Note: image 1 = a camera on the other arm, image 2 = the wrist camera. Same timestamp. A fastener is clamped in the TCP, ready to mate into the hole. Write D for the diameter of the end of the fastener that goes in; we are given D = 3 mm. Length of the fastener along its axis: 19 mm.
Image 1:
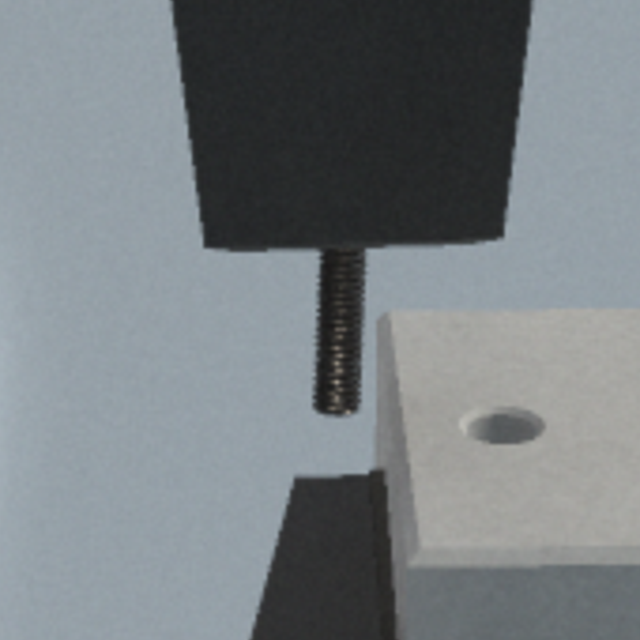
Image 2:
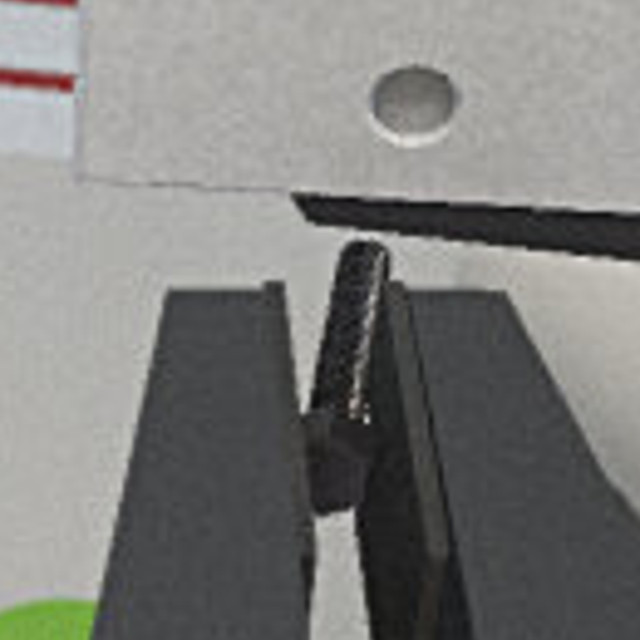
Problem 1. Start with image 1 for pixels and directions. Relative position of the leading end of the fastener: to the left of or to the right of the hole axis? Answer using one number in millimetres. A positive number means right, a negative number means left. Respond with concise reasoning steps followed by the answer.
Tip at (336, 409), hole at (502, 424)
Gap along the axis ≈ 0.3 mm
Pushed straight in, it lands at (336, 414)
Its miss has a component of 166.3 px left
Scale that way ≈ 16.5 px/mm
Offset = 166.3 / 16.5 = 10.1 mm
Answer: -10.1
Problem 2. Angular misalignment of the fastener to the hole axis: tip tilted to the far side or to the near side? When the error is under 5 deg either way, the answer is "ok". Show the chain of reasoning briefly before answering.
Tip at (336, 409)
10 mm back along its center line: (342, 250)
If it were straight, that would be at (337, 257)
The difference has a component of 8.4 px to the far side
At about 6.57 px/mm, that's 8.4 / 6.57 = 1.3 mm
Its back end leans asin(1.3 / 10) = 7° that way, so its tip points to the near side
Answer: near side
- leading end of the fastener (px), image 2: (365, 259)
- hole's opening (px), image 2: (413, 106)
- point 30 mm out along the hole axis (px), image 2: (431, 496)
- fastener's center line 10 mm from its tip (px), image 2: (344, 370)
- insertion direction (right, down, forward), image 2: [0.10, -0.62, 0.78]
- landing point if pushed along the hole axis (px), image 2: (365, 255)
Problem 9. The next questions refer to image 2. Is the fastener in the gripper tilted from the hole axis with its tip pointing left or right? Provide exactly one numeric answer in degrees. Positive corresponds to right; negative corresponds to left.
7
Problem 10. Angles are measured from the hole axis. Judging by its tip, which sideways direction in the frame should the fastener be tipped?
Left
